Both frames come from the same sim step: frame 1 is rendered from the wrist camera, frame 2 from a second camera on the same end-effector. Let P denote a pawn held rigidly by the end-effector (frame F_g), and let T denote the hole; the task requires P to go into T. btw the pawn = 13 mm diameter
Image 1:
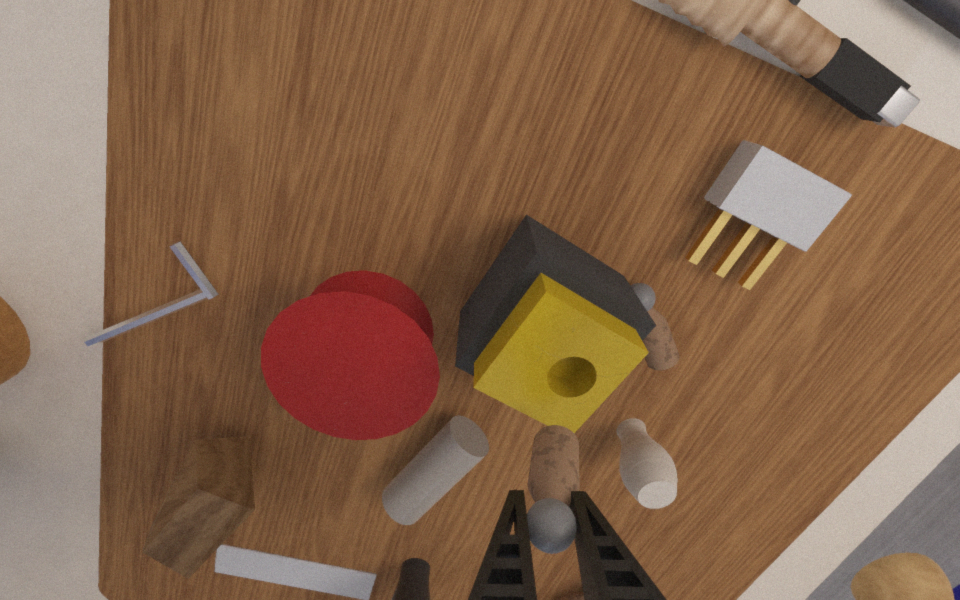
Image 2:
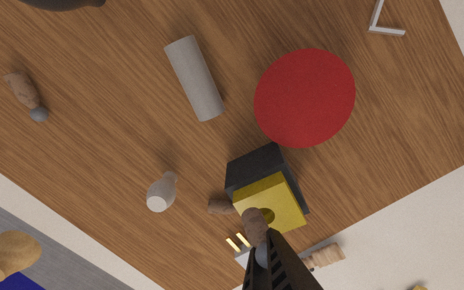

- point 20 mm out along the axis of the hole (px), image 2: [267, 239]
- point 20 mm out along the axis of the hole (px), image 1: [584, 421]
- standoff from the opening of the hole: 13 mm
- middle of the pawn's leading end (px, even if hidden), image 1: [556, 443]
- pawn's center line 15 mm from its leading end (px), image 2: [258, 232]
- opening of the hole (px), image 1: [571, 377]
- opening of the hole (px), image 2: [263, 216]
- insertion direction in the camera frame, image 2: [0.03, -0.41, 0.91]
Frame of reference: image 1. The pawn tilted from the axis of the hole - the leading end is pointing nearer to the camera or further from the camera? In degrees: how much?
further, 9°
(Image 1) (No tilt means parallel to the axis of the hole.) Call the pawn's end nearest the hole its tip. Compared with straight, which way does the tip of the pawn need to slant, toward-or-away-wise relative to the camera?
Toward the camera
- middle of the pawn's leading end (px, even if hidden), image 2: [251, 216]
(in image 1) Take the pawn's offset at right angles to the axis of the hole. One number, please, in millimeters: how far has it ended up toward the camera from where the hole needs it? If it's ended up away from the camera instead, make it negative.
-12 mm
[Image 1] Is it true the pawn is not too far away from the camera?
No
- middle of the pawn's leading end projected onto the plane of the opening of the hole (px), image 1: [550, 414]
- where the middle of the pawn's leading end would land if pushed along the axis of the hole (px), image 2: [250, 202]
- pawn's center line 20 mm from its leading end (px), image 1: [552, 491]
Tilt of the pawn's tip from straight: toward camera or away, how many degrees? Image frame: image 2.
Away, 4°
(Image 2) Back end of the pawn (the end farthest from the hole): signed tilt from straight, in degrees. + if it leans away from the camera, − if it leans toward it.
-4°
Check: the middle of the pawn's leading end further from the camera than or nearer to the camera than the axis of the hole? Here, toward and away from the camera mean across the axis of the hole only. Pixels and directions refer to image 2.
nearer
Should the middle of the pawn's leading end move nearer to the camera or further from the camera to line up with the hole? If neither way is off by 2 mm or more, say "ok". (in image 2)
further
